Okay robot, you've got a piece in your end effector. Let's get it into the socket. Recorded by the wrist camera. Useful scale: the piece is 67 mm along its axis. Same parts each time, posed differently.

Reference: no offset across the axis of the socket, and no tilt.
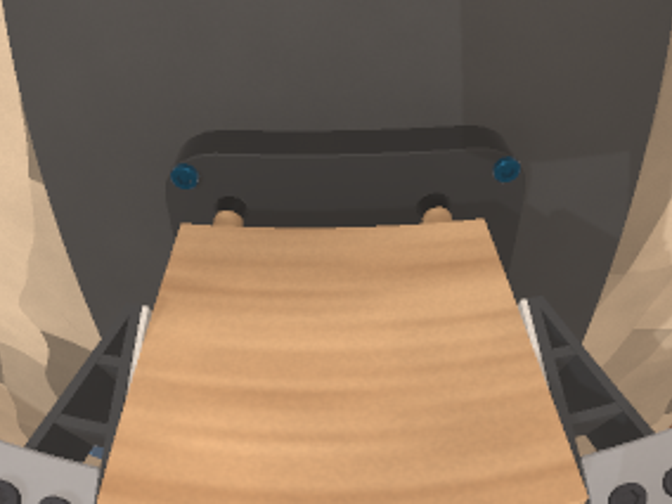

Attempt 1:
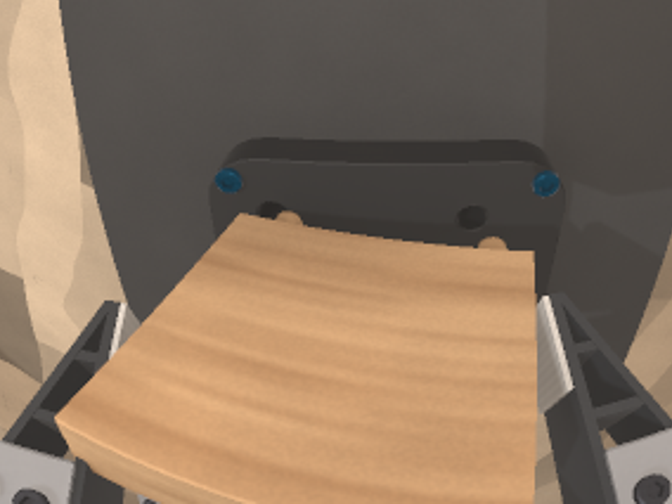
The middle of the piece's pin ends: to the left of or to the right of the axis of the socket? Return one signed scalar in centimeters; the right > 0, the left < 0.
0.4
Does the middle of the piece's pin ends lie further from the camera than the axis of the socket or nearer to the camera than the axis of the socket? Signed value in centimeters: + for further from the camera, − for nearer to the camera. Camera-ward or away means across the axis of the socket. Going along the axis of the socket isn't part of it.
0.1

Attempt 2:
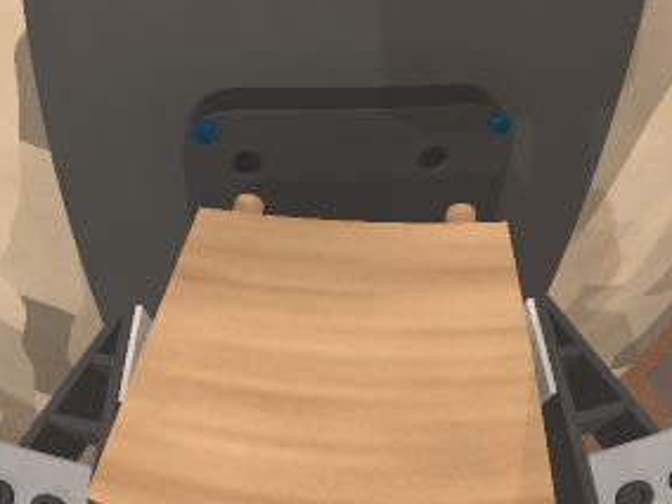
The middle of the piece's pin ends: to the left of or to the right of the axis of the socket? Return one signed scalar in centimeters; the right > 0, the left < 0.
0.0
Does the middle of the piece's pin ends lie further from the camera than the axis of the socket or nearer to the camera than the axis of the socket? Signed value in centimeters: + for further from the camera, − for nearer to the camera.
0.0

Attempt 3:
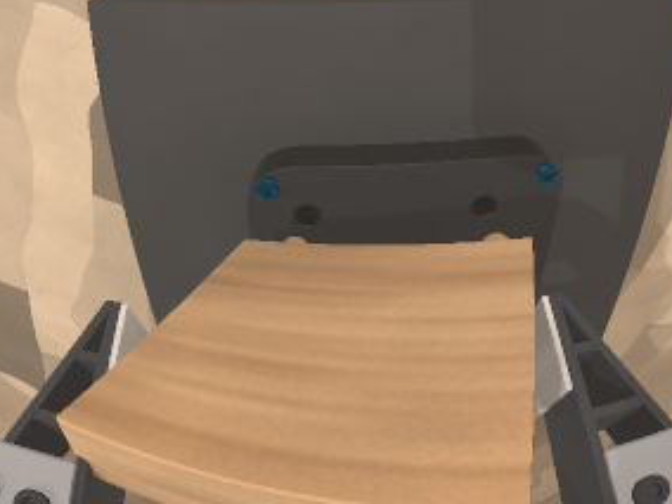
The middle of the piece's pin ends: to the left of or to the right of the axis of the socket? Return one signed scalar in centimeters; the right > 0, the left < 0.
-0.2
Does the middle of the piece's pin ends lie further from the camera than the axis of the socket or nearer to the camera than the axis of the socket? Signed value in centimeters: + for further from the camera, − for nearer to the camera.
-0.5
